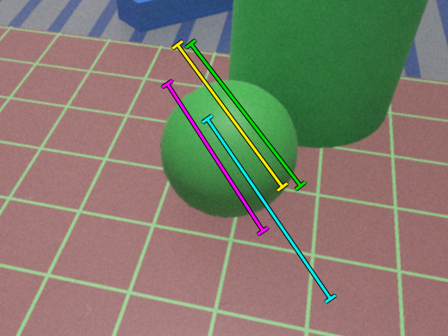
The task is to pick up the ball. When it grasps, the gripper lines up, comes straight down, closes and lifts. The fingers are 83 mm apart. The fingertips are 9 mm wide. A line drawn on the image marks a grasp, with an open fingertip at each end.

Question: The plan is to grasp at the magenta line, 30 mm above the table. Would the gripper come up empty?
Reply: No
